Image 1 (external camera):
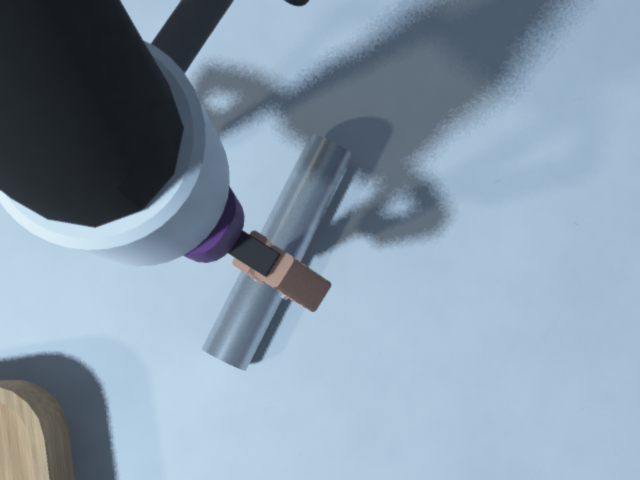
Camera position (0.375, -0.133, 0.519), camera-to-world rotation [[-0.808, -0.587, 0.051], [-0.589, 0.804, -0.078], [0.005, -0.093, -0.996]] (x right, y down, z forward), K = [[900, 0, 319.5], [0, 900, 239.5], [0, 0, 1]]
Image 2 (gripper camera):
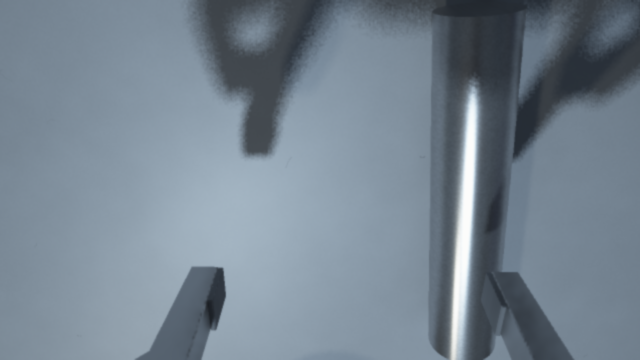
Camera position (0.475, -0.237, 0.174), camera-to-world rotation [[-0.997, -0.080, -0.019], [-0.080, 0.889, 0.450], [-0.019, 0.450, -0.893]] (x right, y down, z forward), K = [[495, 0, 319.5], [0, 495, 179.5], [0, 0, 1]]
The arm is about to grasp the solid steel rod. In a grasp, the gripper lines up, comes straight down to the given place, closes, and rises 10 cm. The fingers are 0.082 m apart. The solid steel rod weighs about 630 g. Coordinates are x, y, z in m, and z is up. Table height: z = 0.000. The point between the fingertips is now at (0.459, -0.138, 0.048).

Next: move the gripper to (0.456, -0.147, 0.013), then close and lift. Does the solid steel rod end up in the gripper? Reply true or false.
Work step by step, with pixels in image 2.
Open fingertips: (250, 204) and (470, 208)
Their height above the table: 0.013 m
Way in: a finger hits the solid steel rod at (479, 241).
Answer: false
